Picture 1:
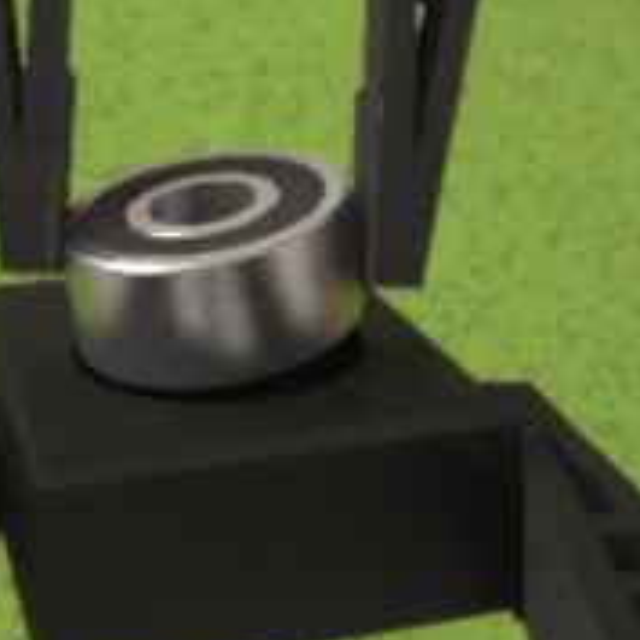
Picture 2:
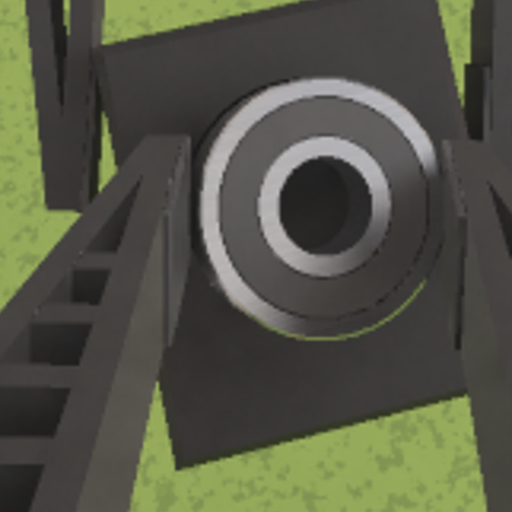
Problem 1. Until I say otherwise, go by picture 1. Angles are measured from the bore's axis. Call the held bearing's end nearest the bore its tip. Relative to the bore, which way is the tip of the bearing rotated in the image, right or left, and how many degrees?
Right, 7 degrees
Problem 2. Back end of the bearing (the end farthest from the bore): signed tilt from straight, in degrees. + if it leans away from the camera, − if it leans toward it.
-6°
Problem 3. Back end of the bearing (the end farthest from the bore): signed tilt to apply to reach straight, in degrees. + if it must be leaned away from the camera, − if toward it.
6°
